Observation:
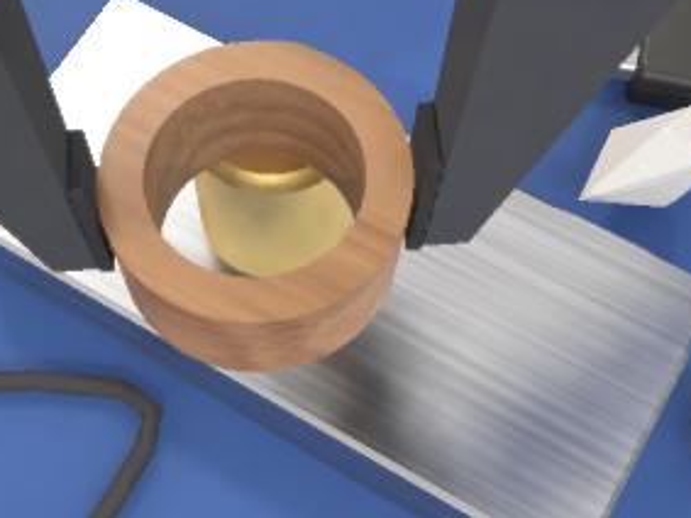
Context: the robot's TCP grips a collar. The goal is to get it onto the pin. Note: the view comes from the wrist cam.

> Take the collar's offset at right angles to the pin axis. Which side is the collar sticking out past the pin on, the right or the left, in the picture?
left
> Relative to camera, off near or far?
Near
